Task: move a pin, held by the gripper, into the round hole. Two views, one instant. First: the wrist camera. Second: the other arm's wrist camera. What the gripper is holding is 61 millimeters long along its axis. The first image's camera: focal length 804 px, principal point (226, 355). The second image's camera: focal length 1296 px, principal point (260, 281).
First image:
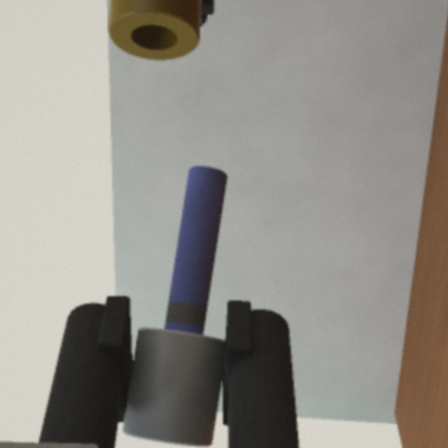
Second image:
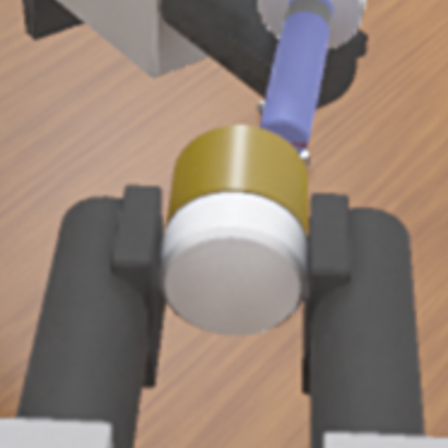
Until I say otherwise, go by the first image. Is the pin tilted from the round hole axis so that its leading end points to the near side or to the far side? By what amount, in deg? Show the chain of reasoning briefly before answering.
If it were straight, the pin would be seen about 68° from end-on
It's seen about 75° from end-on
Its back end leans 75 - 68 = 7° to the far side, so its leading end points to the near side
So: Near side, 7°
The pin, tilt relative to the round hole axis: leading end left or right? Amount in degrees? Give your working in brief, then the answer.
Leading end at (208, 171)
50 mm back along its center line: (174, 391)
If it were straight, that would be at (200, 392)
The difference has a component of 25.3 px left
At about 4.56 px/mm, that's 25.3 / 4.56 = 5.5 mm
Its back end leans asin(5.5 / 50) = 6° that way, so its leading end points right
So: Right, 6°
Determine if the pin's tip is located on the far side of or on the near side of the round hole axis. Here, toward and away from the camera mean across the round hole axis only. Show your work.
The first image: leading end at (208, 171), round hole at (154, 37)
The second image: leading end at (282, 141), round hole at (240, 179)
Let g be the gap along the axis, d the offset away from the first image's camera, and s the offset to the right in the first image
s ≈ 13.3 mm
In the first image it looks 26.9 mm out along the axis: 0.87 g + 0.5 d - 0.02 s = 26.9
In the second image it looks 6.8 mm across the axis (right is positive): 1.0 d + 0.08 s = 6.8
Solving: g = 27.9 mm, d = 5.7 mm
So: Far side
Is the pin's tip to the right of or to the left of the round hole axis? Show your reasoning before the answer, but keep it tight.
Leading end at (208, 171), round hole at (154, 37)
Gap along the axis ≈ 28.1 mm
Pushed straight in, it lands at (212, 55)
Its miss has a component of 59.1 px right
Scale that way ≈ 4.43 px/mm
Offset = 59.1 / 4.43 = 13.3 mm
So: Right
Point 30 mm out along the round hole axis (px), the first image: (148, 166)
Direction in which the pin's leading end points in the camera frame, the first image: [0.15, -0.99, 0.04]
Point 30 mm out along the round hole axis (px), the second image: (248, 68)
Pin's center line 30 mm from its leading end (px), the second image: (305, 33)
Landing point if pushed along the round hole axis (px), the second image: (278, 247)
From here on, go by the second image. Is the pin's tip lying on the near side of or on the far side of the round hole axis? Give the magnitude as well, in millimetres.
Far side, 13.0 mm
